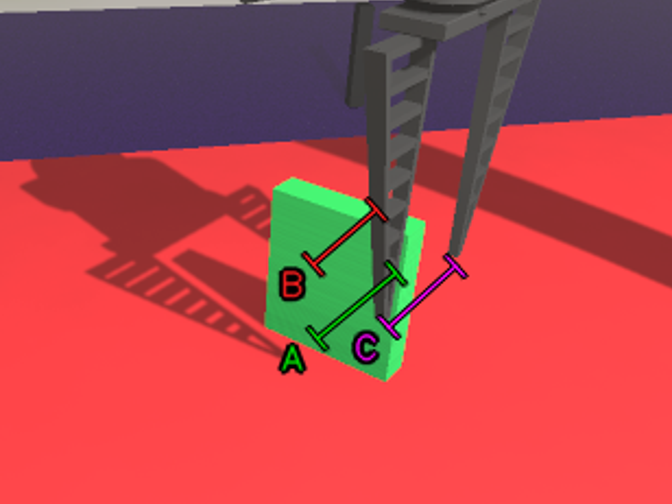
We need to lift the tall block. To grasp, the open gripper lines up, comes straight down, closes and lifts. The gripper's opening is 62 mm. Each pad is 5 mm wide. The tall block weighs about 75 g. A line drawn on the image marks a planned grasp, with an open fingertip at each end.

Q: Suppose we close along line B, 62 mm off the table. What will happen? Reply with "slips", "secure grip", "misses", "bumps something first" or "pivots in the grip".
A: secure grip
